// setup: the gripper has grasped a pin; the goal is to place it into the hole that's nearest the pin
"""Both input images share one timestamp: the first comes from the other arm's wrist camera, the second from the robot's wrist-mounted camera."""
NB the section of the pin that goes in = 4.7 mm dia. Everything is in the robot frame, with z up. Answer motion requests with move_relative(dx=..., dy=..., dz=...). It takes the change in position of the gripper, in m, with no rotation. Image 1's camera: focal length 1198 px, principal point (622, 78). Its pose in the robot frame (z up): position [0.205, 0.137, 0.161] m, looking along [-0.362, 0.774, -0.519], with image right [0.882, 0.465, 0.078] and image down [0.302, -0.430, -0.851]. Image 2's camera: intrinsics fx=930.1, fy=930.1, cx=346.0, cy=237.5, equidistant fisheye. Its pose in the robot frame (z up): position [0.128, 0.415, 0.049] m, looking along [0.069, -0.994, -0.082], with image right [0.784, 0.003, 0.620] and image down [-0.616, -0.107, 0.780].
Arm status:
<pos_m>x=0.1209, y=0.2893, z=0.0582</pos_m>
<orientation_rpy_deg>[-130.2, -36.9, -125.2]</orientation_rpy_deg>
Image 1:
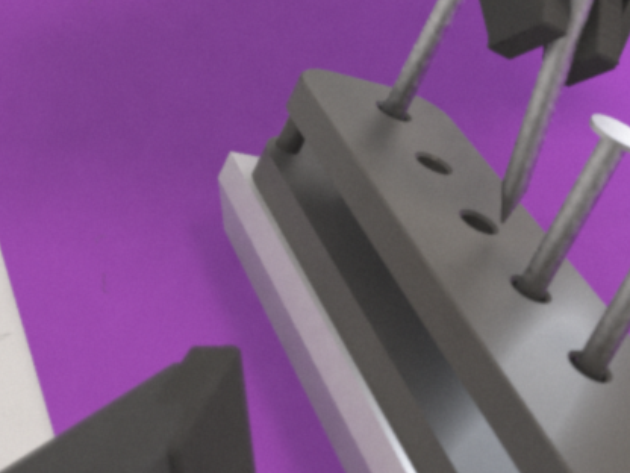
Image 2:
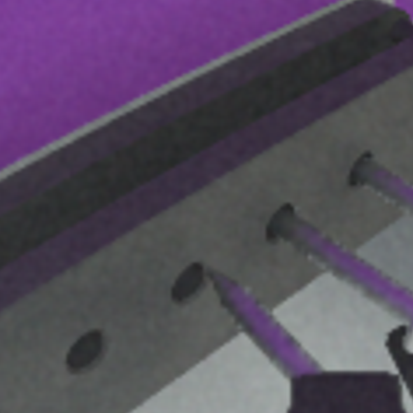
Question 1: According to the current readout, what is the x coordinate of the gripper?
0.1209
